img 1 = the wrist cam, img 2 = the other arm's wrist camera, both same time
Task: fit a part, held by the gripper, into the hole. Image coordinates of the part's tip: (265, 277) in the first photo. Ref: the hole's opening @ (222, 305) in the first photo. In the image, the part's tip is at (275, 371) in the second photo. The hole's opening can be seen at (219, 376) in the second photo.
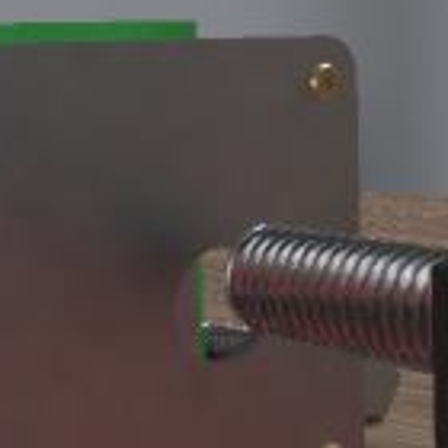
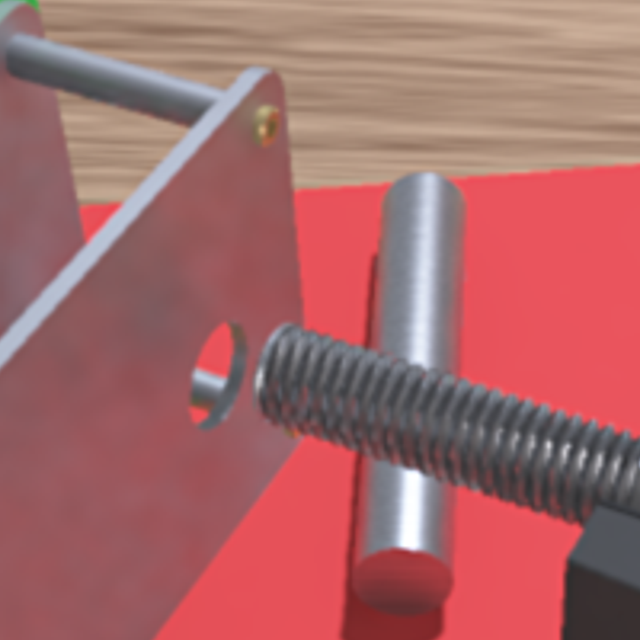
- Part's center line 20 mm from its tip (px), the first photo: (398, 303)
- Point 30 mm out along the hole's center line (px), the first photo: (416, 351)
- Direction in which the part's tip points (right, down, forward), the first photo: [-0.42, 0.00, 0.91]
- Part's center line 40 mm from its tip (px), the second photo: (596, 477)
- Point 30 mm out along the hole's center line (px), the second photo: (447, 452)
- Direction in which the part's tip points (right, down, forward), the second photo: [-0.89, -0.35, 0.30]
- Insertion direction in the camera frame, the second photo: [-0.89, -0.35, 0.30]
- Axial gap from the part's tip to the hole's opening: 8 mm
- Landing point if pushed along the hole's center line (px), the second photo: (212, 351)
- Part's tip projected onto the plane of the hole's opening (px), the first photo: (217, 267)
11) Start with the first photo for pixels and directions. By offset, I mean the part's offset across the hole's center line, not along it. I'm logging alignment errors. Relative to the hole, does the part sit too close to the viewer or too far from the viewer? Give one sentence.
It sits too close to the viewer.
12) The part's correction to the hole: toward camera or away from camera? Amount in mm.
Away from camera, 2 mm.
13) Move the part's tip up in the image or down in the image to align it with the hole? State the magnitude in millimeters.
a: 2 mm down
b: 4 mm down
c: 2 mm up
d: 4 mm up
b
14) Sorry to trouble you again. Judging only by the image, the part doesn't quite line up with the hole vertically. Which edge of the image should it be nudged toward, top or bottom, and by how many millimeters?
Bottom, 4 mm
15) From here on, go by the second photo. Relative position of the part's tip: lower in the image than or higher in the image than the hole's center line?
Higher
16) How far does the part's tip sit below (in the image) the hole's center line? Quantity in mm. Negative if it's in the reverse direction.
-3
